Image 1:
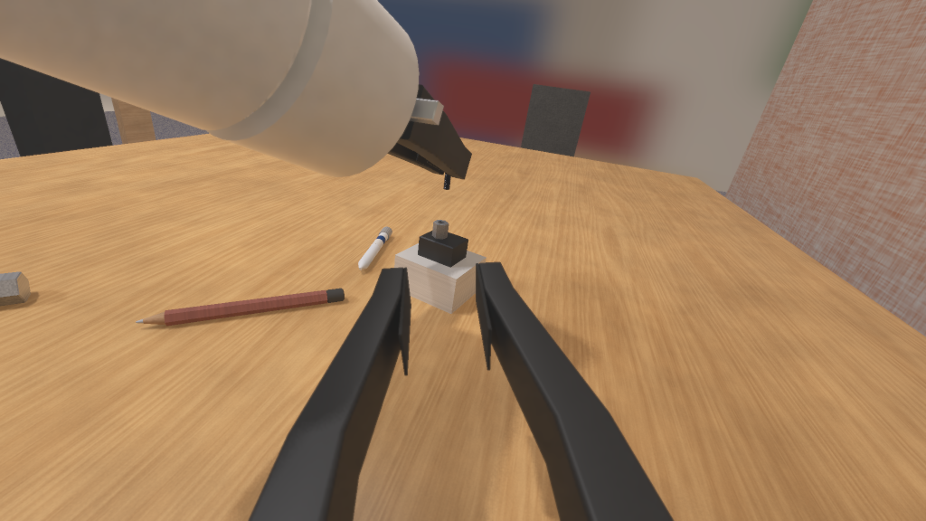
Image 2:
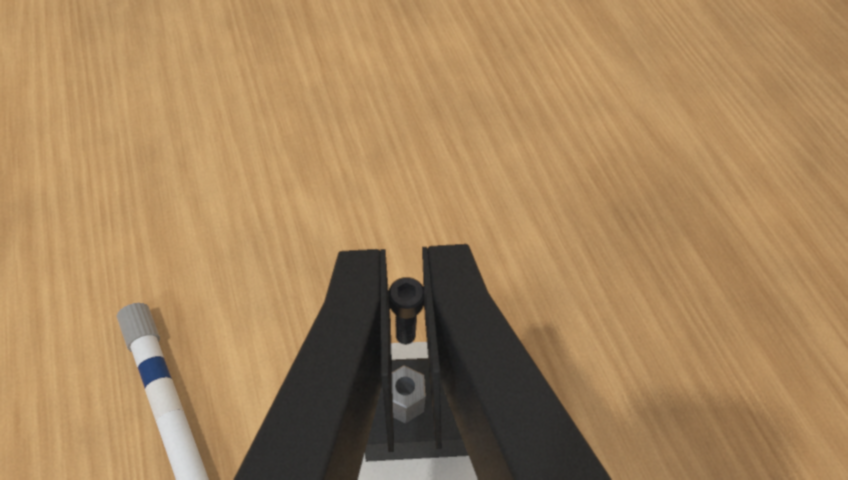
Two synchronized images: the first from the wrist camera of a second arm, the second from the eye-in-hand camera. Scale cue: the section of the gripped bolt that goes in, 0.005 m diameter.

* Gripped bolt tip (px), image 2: (405, 335)
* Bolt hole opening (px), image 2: (405, 385)
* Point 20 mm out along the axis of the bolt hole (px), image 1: (444, 196)
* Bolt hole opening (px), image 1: (441, 222)
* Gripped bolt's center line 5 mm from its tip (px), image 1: (447, 182)
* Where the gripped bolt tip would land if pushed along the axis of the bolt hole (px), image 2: (403, 378)
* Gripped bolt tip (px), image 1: (446, 189)
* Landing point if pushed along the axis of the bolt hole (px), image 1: (442, 221)
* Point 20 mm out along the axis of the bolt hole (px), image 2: (406, 354)
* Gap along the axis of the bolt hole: 26 mm

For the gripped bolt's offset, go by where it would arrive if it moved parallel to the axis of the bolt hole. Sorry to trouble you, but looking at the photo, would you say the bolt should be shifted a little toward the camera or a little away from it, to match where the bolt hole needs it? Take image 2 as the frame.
toward

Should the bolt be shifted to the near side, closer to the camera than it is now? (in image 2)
Yes
